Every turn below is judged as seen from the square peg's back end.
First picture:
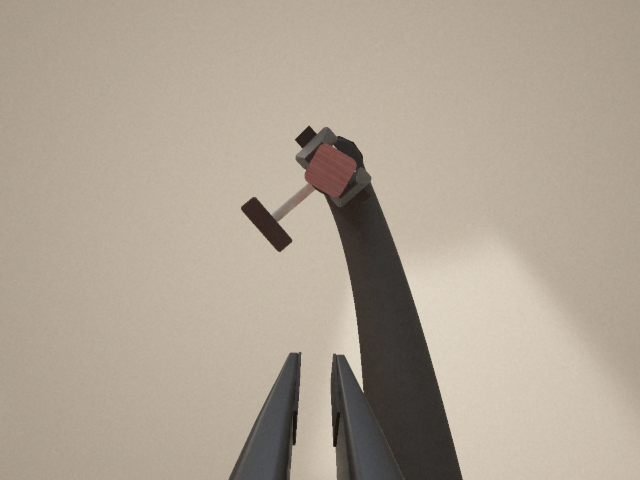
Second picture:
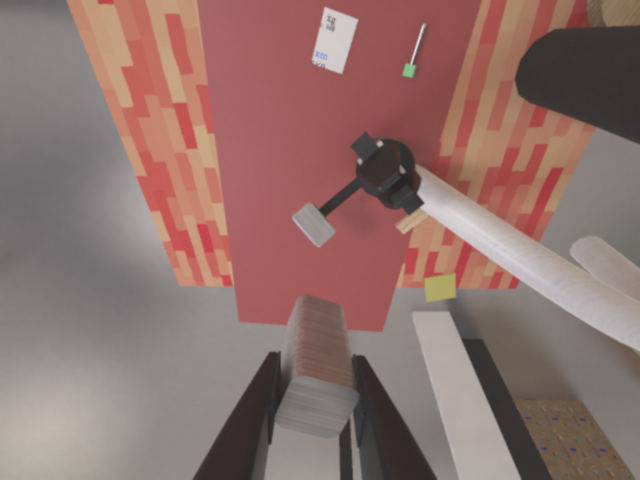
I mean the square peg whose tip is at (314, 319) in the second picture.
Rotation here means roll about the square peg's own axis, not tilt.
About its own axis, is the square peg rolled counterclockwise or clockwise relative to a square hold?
clockwise
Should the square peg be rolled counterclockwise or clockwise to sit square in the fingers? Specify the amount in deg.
counterclockwise, 18°
